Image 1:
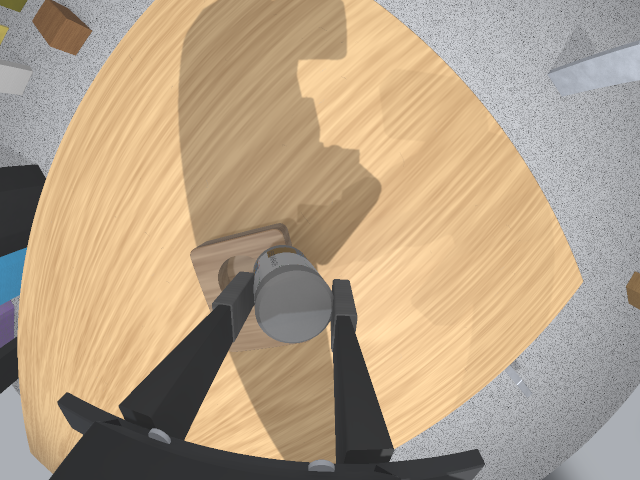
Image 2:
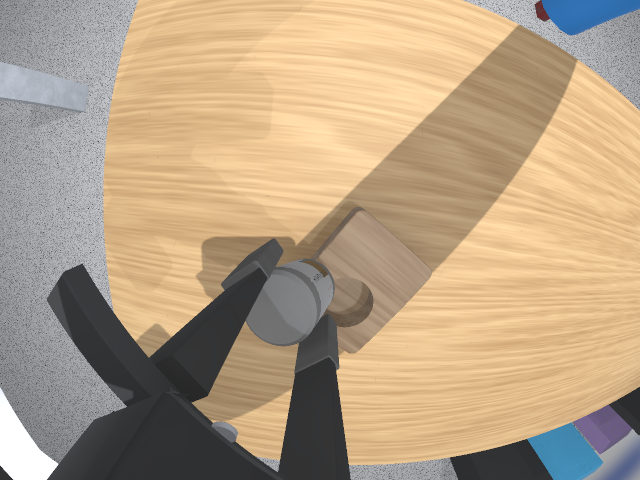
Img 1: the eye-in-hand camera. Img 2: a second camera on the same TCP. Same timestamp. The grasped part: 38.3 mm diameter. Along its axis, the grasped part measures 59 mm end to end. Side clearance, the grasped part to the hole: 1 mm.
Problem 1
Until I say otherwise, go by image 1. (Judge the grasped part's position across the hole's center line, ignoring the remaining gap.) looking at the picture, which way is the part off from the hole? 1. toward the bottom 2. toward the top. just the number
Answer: 2
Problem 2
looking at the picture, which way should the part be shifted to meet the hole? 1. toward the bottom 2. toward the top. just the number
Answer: 1
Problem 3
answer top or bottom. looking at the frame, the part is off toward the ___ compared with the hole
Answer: top
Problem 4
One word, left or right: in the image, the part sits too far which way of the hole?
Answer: right
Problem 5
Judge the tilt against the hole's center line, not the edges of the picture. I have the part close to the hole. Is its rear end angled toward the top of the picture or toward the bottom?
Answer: Top
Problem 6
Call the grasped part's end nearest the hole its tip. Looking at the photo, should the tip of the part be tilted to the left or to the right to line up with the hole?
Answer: To the right.
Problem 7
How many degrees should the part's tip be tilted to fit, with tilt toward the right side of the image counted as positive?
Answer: 15°
